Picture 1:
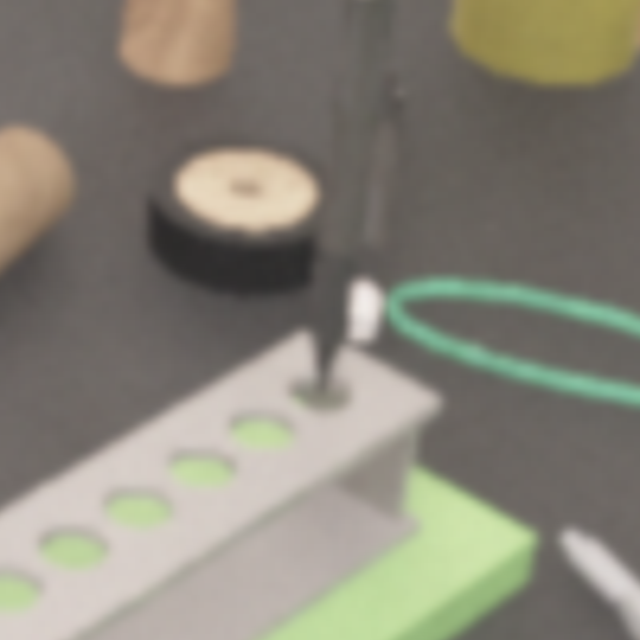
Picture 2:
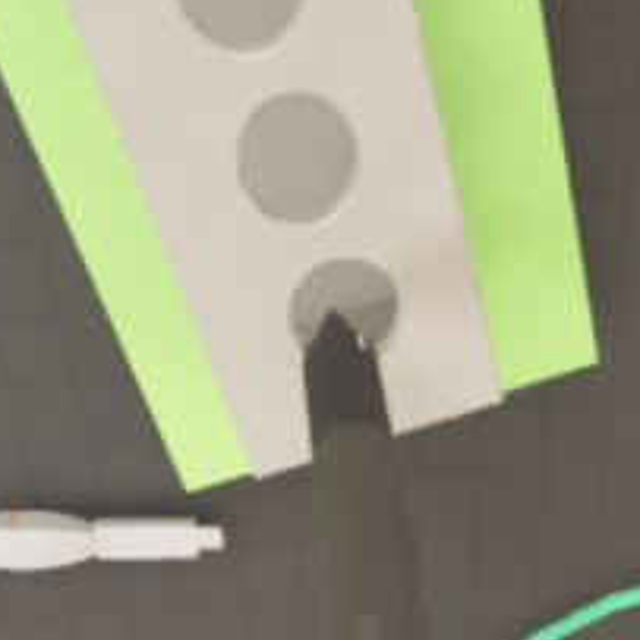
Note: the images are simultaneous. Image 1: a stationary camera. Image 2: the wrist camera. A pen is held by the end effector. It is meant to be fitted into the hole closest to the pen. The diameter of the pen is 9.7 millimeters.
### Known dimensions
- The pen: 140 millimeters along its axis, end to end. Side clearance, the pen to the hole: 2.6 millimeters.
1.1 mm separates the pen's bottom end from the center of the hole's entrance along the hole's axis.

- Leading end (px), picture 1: (320, 394)
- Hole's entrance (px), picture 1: (321, 391)
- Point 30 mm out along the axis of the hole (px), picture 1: (334, 282)
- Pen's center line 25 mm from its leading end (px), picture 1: (332, 302)
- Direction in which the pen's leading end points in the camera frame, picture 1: [-0.07, 0.83, 0.55]
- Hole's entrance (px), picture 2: (346, 317)
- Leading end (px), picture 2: (331, 310)
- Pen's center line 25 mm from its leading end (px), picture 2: (344, 397)
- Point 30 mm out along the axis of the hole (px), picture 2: (364, 422)
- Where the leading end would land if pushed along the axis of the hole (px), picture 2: (331, 306)
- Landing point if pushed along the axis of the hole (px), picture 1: (320, 398)

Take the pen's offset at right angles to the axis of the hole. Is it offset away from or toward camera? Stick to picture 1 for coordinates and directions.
Toward

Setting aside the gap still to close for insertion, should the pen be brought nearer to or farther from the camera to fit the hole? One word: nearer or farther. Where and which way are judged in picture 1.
farther
